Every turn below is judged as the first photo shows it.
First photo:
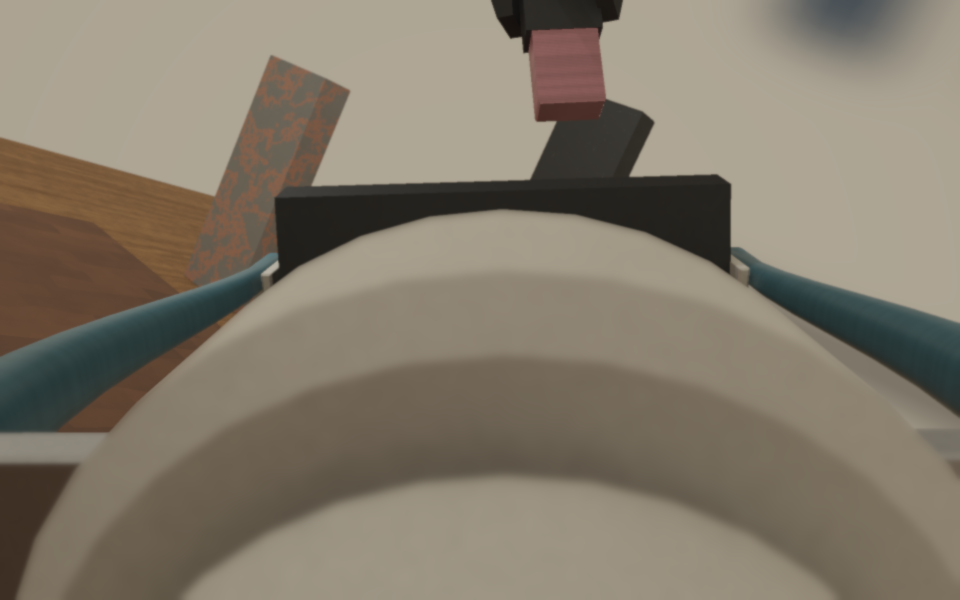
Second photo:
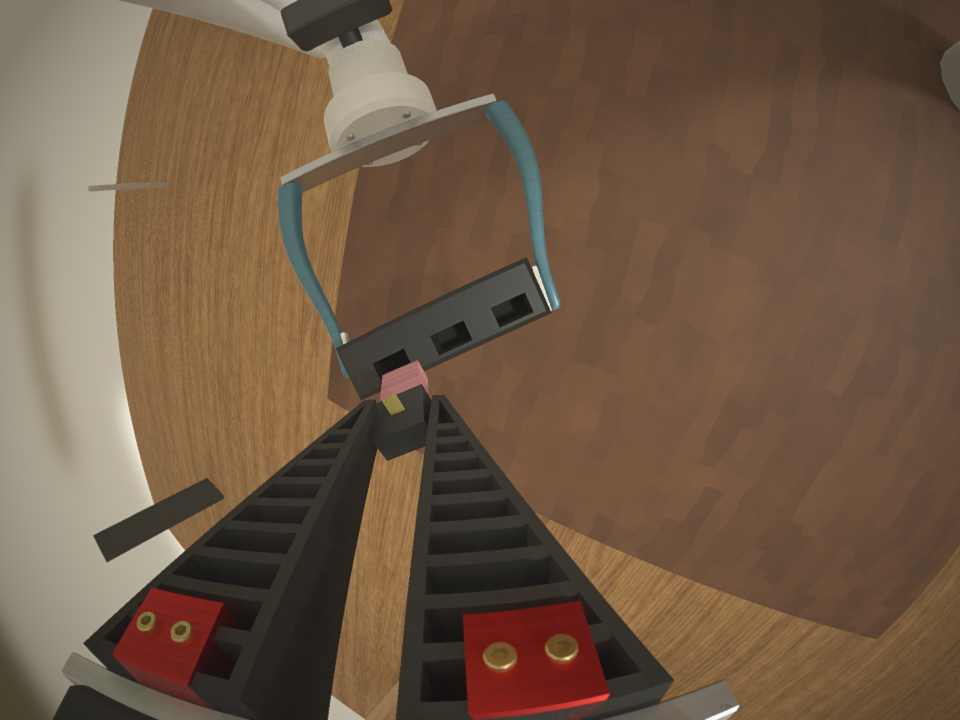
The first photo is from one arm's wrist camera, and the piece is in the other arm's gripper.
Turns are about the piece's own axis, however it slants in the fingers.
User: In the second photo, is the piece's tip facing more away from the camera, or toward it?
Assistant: Away
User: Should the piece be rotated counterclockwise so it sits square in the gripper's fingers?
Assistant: Yes
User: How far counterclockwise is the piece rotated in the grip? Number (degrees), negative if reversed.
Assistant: -19
